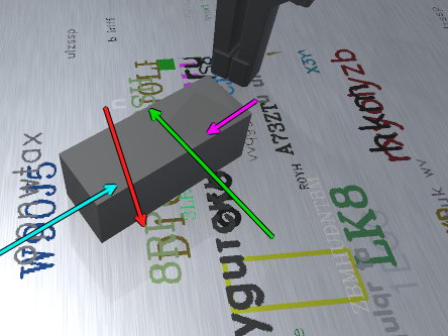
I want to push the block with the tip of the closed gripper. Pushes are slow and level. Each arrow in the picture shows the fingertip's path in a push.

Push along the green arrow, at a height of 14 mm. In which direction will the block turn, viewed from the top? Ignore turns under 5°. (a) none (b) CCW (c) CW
b
